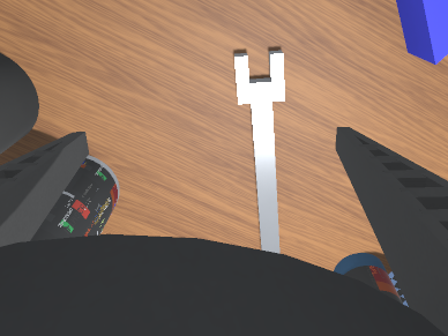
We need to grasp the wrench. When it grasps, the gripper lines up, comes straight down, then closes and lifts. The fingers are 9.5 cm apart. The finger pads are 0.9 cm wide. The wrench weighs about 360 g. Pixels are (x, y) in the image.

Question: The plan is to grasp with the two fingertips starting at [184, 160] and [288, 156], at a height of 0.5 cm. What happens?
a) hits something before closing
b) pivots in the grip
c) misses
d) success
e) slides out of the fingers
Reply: d
